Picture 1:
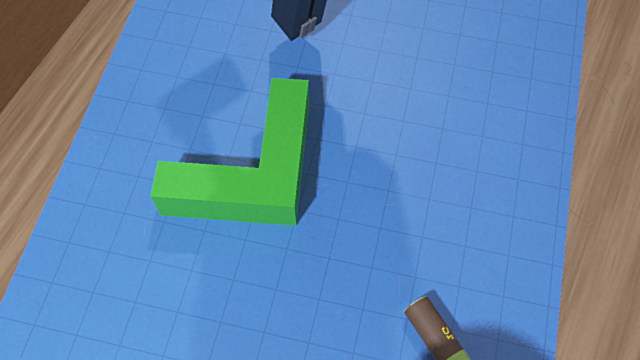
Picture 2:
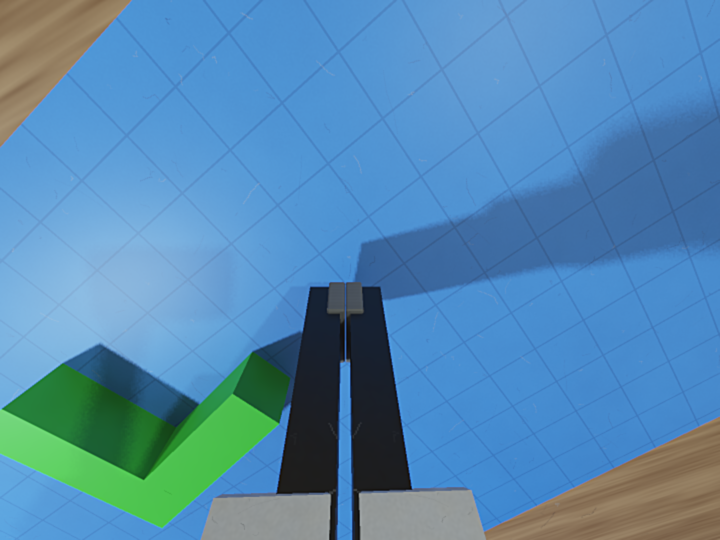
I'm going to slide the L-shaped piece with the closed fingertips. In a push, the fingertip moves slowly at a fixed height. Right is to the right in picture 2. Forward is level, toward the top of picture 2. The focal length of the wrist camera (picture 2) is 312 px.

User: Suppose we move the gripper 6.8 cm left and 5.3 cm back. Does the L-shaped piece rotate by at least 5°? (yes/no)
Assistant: no

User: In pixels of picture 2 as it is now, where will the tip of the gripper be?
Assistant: (190, 420)

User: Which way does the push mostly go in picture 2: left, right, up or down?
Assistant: left
